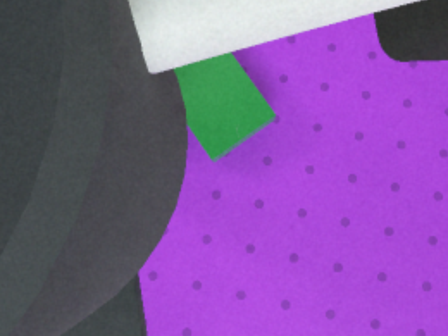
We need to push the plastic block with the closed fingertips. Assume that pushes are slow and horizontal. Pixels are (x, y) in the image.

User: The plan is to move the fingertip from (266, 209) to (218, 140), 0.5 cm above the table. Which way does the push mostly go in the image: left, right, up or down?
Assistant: up

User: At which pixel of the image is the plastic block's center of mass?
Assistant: (212, 93)

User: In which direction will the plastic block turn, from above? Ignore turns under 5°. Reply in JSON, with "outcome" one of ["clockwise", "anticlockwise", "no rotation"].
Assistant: {"outcome": "clockwise"}
